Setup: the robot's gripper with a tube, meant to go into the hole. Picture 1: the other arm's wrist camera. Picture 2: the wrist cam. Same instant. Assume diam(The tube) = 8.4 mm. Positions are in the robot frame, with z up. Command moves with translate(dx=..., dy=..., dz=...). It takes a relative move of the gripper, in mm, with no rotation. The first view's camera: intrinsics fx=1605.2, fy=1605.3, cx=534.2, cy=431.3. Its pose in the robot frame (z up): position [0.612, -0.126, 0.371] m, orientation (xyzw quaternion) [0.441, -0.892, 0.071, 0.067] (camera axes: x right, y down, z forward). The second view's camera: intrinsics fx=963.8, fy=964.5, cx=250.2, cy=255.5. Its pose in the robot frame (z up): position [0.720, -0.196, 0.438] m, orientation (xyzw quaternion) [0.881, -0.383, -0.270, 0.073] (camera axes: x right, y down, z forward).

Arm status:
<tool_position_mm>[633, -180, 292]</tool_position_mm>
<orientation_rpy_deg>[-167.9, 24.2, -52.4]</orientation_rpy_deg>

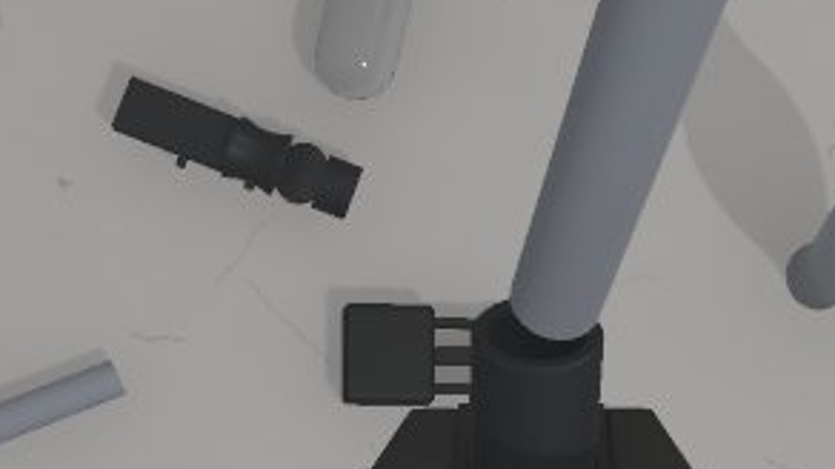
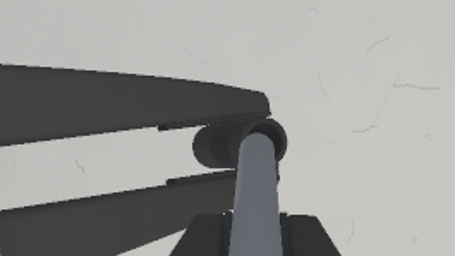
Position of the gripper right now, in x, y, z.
[633, -180, 292]
